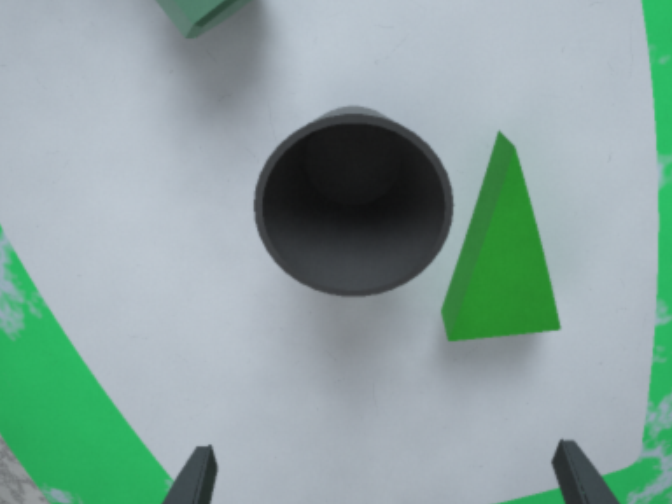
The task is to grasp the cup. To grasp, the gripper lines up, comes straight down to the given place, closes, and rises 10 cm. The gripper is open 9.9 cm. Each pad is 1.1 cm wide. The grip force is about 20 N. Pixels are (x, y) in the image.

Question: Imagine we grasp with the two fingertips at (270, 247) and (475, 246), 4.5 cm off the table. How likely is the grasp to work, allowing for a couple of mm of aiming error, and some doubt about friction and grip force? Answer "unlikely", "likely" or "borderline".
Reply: borderline
